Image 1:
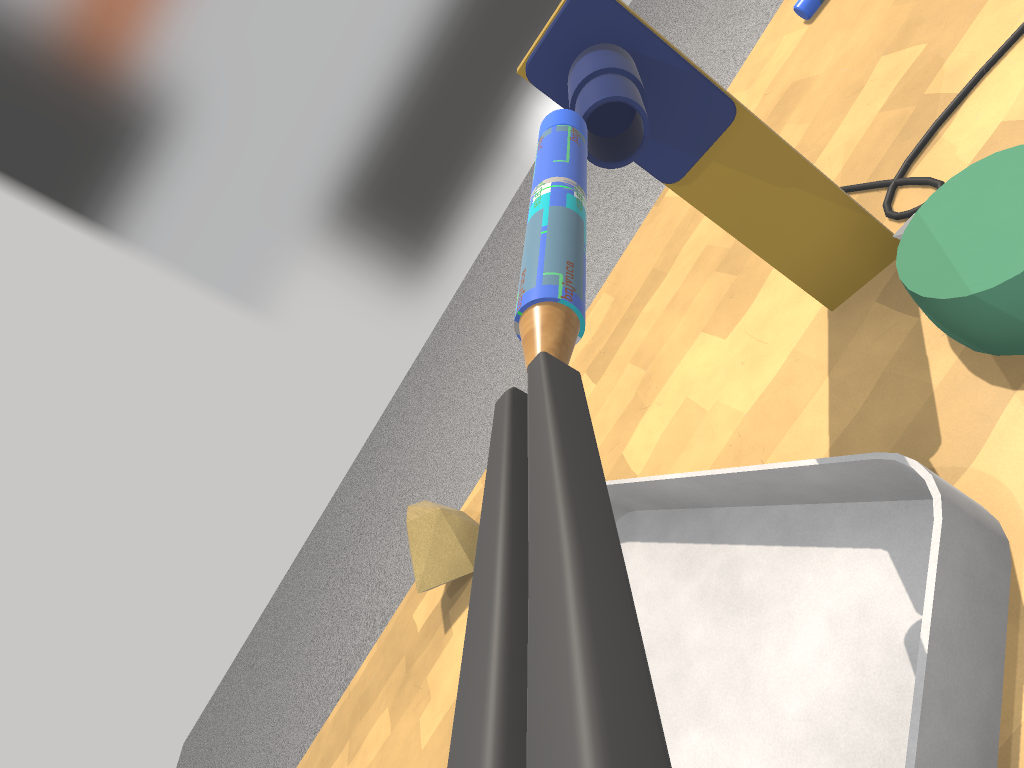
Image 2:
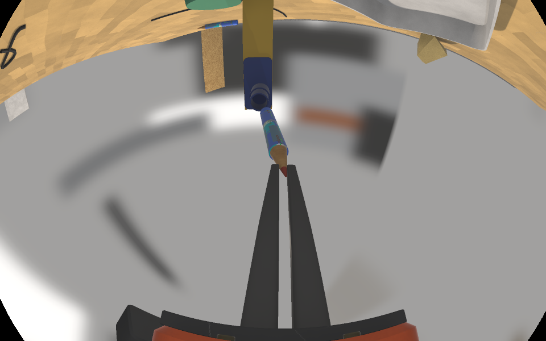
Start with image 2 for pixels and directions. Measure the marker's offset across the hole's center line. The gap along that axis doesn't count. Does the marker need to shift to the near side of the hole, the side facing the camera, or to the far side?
near
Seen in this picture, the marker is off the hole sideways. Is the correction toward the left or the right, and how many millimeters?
Toward the left, 9.8 mm
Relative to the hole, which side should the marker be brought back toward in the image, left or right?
Left
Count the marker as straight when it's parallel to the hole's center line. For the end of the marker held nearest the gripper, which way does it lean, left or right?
right
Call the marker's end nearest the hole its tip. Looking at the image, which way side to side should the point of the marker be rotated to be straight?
Right
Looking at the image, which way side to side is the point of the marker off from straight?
Left
